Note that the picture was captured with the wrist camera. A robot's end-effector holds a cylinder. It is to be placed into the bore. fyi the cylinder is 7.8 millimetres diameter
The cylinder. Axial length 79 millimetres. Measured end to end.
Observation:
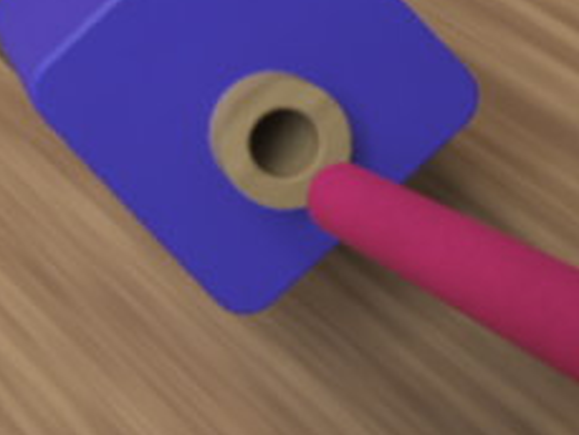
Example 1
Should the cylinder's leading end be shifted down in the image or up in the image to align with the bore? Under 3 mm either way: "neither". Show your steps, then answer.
Tip at (337, 196), bore at (285, 144)
Gap along the axis ≈ 20.8 mm
Pushed straight in, it lands at (274, 146)
Its miss has a component of 1.7 px down in the image
Scale that way ≈ 7.85 px/mm
Offset = 1.7 / 7.85 = 0.2 mm
Answer: neither
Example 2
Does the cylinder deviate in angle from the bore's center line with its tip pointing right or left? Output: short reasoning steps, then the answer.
Tip at (337, 196)
30 mm back along its center line: (514, 290)
If it were straight, that would be at (477, 308)
The difference has a component of 38.0 px right
At about 12.12 px/mm, that's 38.0 / 12.12 = 3.1 mm
Its tail end leans asin(3.1 / 30) = 6° that way, so its tip points left
Answer: left
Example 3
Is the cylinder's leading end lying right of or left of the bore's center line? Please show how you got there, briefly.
Tip at (337, 196), bore at (285, 144)
Gap along the axis ≈ 20.8 mm
Pushed straight in, it lands at (274, 146)
Its miss has a component of 11.0 px left
Scale that way ≈ 7.92 px/mm
Offset = 11.0 / 7.92 = 1.4 mm
Answer: left
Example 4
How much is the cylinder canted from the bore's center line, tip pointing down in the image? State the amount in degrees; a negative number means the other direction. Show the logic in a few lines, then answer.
Tip at (337, 196)
30 mm back along its center line: (514, 290)
If it were straight, that would be at (477, 308)
The difference has a component of 17.2 px up in the image
At about 11.96 px/mm, that's 17.2 / 11.96 = 1.4 mm
Its tail end leans asin(1.4 / 30) = 3° that way, so its tip points down in the image
Answer: 3
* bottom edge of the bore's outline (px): (285, 179)
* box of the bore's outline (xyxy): [250, 109, 320, 179]
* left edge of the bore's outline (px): (250, 144)
